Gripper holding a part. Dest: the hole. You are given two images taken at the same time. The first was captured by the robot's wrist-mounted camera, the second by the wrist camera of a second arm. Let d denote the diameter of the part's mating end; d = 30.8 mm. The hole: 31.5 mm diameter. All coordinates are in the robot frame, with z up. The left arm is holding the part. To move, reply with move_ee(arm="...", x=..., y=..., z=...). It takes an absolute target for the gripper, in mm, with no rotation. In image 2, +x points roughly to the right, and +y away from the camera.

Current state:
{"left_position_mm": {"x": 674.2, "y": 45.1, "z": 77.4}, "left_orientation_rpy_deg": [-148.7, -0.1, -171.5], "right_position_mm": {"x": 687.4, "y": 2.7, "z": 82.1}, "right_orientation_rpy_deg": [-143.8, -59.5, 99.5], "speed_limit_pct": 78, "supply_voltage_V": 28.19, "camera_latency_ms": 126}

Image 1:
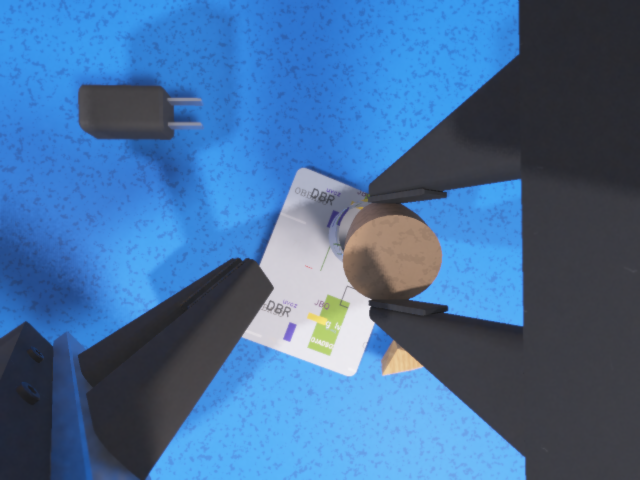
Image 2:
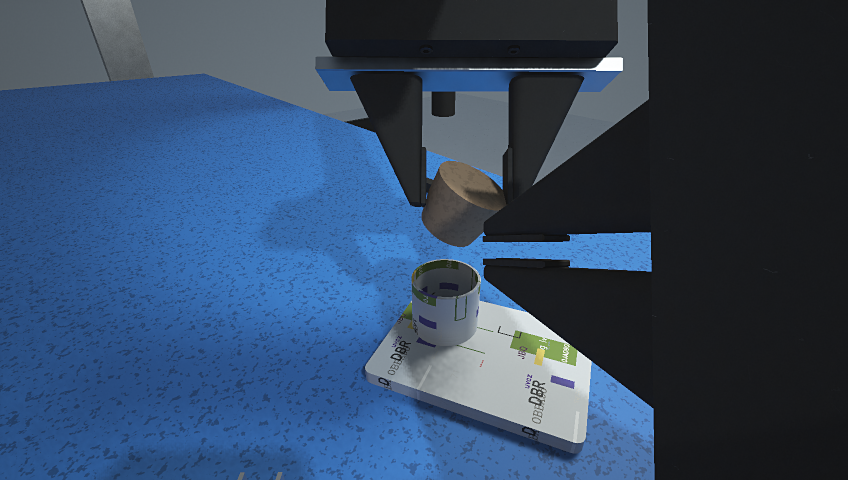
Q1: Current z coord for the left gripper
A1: 77.4

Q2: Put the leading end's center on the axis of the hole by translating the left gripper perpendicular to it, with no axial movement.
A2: move_ee(arm="left", x=673.9, y=47.1, z=77.4)

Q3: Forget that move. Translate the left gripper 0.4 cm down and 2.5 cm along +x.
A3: move_ee(arm="left", x=699.2, y=45.1, z=73.4)
